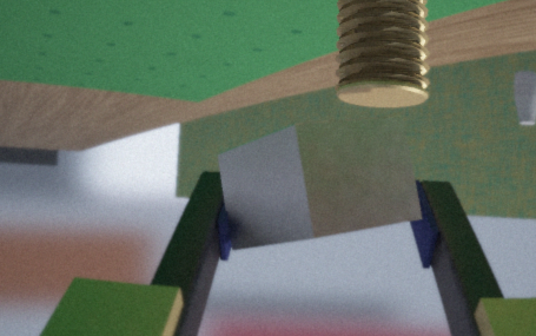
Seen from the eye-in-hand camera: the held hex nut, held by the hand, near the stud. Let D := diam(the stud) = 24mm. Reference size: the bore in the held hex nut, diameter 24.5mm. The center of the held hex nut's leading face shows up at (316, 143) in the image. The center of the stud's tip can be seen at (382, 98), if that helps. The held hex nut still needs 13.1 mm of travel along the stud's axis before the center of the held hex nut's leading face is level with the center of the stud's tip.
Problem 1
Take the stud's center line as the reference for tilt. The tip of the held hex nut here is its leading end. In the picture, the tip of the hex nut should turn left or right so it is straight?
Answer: right

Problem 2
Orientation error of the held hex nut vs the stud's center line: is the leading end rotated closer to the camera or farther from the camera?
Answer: farther

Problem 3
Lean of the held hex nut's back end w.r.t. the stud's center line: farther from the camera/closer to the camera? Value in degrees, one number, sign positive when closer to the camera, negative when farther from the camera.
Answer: 3

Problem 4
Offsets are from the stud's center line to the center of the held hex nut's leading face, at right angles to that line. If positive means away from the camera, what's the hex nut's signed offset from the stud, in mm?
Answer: -10.8 mm

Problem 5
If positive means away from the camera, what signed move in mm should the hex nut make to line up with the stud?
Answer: +10.8 mm

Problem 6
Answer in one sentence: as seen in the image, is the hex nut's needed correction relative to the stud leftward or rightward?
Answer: Its needed correction is rightward.

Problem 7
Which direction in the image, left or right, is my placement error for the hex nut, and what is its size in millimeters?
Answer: Left, 15.1 mm
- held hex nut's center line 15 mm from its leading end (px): (327, 209)
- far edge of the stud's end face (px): (379, 107)
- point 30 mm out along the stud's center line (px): (378, 219)
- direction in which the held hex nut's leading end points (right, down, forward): [-0.16, -0.98, 0.08]
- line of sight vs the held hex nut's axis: 79°
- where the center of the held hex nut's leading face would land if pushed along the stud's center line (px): (318, 85)
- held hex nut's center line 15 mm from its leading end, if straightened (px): (313, 210)
